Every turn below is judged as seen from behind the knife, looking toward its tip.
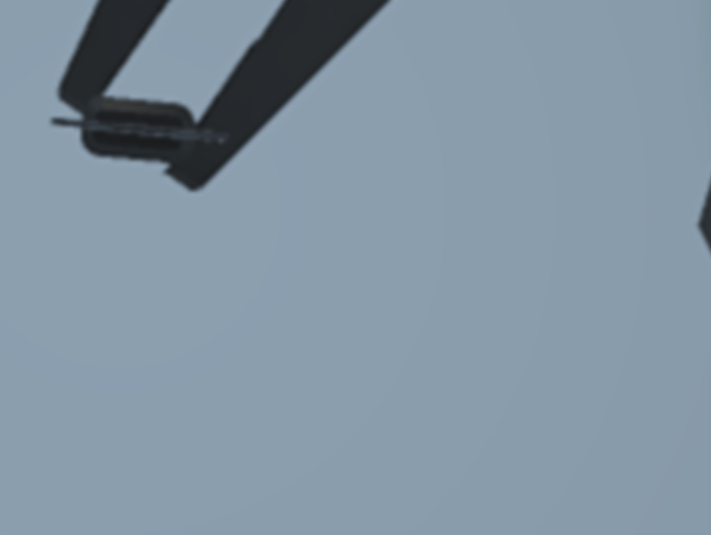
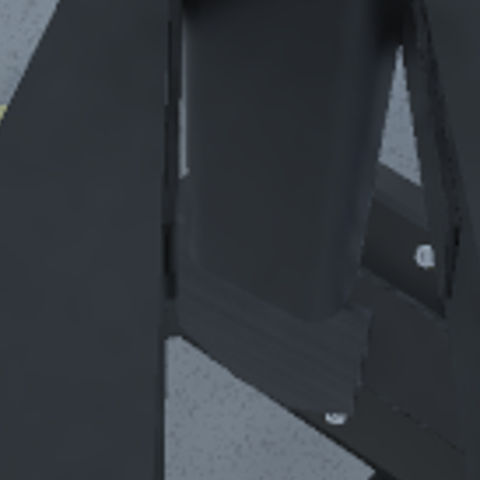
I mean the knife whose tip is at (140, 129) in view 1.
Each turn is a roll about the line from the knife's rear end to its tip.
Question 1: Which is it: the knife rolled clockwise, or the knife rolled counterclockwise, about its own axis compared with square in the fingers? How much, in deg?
29.4° clockwise

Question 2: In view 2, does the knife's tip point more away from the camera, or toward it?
Away

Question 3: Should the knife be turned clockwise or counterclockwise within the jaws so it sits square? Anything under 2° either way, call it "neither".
Counterclockwise
